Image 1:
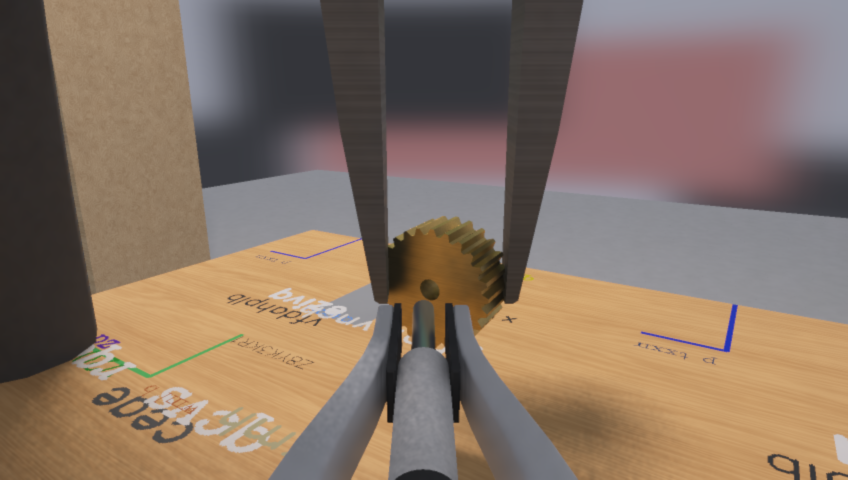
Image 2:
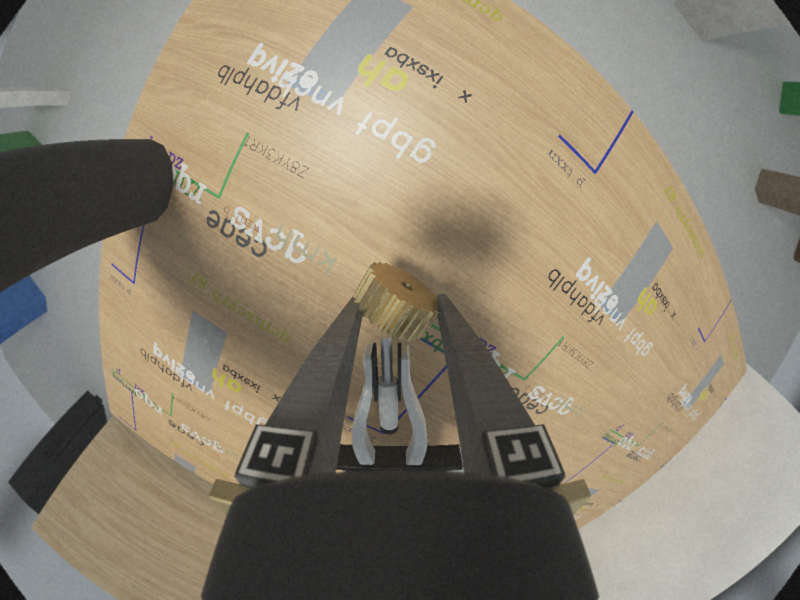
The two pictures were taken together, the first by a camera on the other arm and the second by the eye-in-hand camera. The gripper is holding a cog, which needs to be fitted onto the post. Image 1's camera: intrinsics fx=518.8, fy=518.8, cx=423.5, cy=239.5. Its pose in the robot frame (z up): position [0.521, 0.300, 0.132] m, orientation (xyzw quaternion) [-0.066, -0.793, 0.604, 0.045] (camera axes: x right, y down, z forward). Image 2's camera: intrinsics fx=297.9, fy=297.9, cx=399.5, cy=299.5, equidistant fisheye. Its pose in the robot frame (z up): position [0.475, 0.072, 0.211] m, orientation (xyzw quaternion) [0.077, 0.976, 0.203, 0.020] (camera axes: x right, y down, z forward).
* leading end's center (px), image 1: (429, 289)
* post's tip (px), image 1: (423, 309)
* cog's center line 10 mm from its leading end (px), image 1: (443, 280)
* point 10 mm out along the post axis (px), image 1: (423, 296)
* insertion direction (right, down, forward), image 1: [0.00, 0.31, -0.95]
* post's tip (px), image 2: (386, 335)
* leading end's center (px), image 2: (389, 313)
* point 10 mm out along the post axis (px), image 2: (385, 319)
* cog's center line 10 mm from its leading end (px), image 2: (399, 298)
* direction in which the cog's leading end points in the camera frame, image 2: [-0.50, 0.78, 0.38]
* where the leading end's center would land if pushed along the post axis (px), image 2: (389, 335)
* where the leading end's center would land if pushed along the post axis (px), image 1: (430, 308)

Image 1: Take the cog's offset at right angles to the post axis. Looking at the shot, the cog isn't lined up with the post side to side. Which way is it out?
Right

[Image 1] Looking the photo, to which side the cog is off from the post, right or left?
Right

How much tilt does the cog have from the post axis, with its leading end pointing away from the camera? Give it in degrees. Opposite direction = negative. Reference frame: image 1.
-1

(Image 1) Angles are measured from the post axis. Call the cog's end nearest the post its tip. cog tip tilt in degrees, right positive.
-30

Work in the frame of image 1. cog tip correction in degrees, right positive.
30
